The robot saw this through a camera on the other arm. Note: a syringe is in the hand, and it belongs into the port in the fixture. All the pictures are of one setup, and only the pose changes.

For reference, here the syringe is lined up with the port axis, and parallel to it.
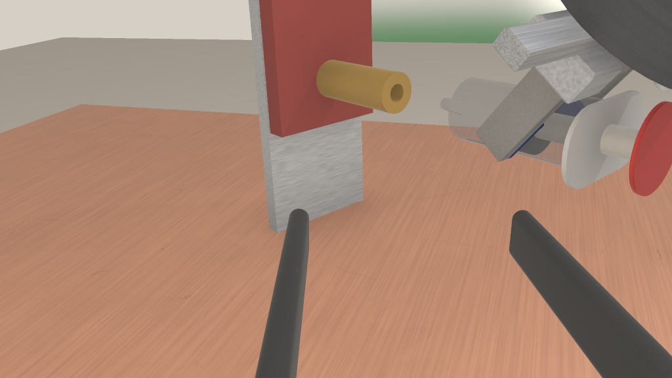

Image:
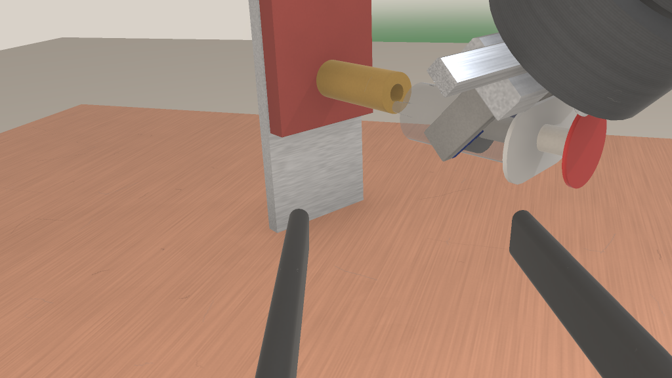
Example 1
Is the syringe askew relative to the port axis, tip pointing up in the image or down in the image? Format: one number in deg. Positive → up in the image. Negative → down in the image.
-1.4
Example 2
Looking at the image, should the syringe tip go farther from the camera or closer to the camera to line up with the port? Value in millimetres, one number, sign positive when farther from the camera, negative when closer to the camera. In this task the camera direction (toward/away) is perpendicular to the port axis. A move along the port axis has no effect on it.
2.5
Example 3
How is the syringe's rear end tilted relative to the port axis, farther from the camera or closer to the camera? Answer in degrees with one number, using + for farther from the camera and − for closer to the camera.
4.3
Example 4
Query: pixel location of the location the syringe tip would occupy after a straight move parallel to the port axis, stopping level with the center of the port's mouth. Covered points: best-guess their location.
(389, 105)

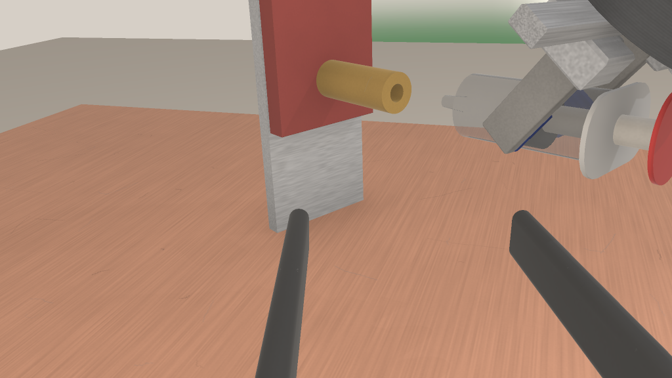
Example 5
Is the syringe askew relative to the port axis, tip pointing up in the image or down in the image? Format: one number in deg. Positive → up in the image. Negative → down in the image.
-2.3
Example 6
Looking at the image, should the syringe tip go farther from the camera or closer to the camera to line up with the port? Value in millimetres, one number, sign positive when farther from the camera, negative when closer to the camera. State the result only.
2.8
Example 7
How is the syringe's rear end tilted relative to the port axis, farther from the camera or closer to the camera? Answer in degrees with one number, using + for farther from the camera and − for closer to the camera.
3.4
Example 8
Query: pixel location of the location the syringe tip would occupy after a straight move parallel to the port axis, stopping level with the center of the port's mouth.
(392, 89)

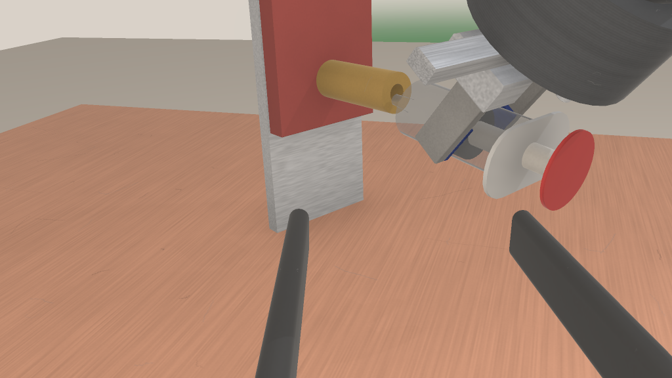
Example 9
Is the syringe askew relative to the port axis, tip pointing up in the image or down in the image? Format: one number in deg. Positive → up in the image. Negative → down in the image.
7.1
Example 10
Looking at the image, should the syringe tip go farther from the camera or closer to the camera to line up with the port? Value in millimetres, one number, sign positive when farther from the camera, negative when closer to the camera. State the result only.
1.8
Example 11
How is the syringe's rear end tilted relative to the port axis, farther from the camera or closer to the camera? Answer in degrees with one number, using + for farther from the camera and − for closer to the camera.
2.3
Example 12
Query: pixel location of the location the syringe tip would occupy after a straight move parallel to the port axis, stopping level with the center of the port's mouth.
(392, 98)

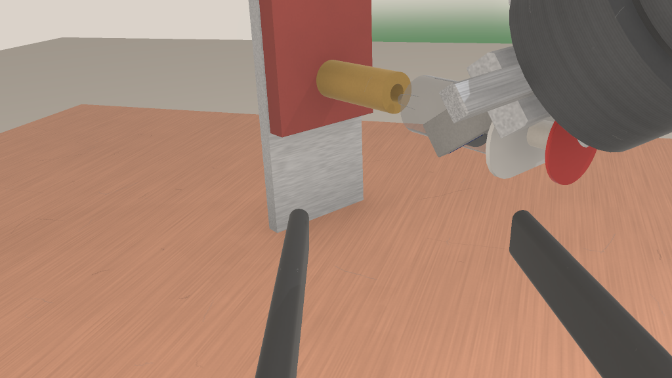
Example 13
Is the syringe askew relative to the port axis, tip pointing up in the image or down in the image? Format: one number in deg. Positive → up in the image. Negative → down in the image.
0.8
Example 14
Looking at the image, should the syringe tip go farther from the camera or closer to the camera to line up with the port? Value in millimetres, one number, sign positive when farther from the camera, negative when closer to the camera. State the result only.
-0.8
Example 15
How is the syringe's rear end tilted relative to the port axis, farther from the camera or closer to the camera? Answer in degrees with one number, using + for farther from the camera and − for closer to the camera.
-2.7
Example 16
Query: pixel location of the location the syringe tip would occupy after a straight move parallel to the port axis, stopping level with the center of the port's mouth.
(397, 98)

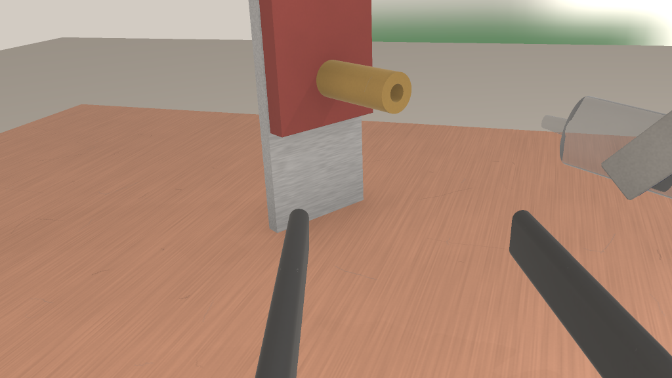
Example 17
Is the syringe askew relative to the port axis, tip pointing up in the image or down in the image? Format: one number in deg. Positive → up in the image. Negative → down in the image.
3.4
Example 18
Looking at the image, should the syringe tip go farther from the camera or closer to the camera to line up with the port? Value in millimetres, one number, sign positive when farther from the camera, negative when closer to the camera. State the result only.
-2.9
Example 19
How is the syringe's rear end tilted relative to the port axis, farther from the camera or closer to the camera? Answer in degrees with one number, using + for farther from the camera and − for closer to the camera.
5.2
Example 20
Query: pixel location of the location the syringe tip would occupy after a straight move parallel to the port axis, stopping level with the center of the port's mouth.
(402, 91)

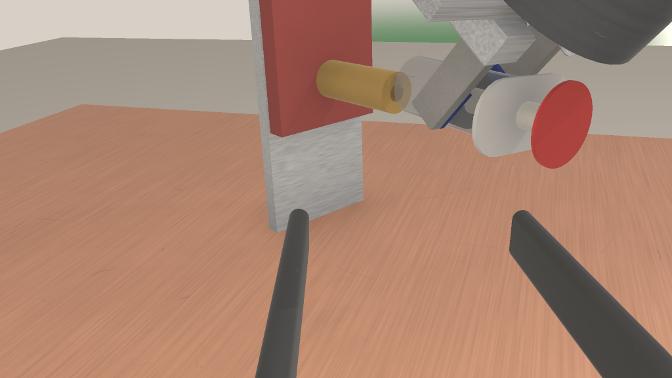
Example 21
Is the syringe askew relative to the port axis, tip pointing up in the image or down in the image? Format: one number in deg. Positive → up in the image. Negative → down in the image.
3.0
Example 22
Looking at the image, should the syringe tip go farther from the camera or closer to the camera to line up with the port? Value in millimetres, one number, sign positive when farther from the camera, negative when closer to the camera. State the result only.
1.6
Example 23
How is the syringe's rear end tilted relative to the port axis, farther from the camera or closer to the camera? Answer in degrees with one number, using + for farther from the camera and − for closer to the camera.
-4.7
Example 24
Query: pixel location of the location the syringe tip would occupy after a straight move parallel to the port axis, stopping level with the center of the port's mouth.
(397, 79)

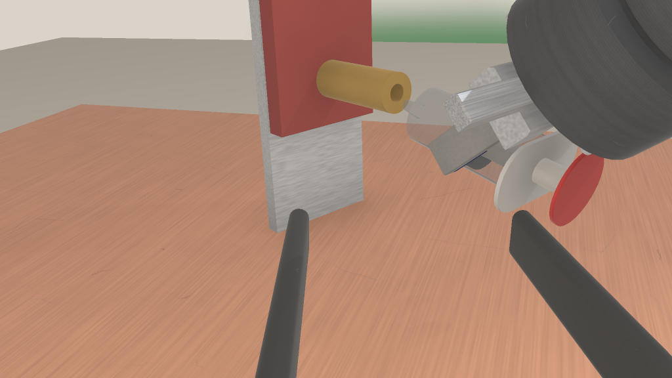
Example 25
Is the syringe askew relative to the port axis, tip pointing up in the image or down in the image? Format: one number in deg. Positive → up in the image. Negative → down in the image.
10.1
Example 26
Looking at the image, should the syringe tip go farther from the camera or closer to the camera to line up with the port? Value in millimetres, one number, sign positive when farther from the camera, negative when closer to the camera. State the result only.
-2.5
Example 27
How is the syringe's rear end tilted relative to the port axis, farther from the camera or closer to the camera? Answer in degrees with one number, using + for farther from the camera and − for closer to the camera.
3.8
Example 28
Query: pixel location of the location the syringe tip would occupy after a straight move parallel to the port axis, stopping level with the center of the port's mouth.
(398, 102)
